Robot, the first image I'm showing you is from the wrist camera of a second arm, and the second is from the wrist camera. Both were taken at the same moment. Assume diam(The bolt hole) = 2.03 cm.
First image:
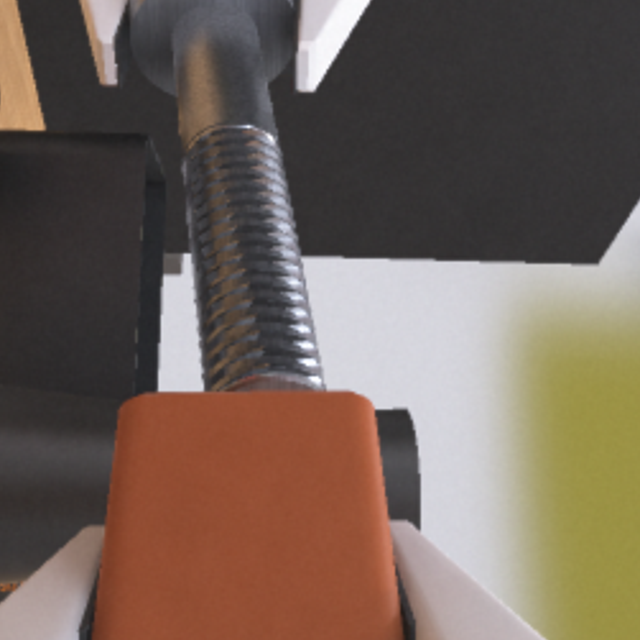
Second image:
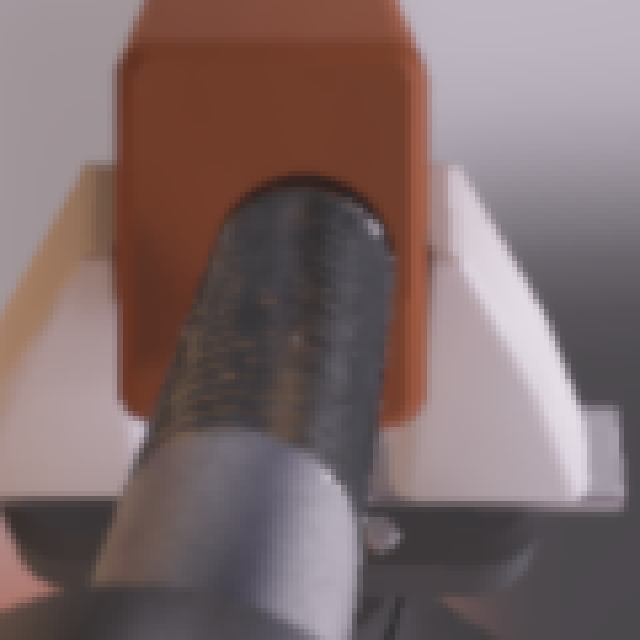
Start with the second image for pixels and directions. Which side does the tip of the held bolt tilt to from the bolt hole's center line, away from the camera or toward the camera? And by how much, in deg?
Toward, 5.9°

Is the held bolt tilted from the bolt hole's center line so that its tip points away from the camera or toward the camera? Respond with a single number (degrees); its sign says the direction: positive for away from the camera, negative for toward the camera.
-5.9

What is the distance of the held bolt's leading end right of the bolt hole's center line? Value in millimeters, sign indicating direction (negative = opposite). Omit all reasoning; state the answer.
0

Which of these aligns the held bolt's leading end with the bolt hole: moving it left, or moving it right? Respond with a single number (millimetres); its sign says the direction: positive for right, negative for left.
0

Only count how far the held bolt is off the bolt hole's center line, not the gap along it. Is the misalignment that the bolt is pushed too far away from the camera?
No

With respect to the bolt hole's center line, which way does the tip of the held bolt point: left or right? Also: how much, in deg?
Right, 6.4°

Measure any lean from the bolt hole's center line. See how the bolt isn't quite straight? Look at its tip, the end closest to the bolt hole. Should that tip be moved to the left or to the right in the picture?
Left

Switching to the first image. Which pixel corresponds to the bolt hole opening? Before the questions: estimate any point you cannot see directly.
[272, 466]

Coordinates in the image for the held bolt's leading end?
[267, 413]

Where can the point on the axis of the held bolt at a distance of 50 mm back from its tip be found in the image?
[235, 185]

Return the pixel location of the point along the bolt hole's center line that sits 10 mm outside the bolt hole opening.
[270, 410]

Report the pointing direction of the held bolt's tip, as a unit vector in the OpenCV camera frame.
[0.13, 0.69, -0.71]

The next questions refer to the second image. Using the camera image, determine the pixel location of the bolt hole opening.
[303, 263]

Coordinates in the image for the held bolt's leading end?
[302, 272]

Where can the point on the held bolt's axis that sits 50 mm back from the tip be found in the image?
[247, 501]

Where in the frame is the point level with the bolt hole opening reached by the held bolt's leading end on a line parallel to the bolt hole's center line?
[300, 244]

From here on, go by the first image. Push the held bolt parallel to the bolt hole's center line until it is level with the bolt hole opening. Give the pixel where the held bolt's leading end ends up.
[269, 474]
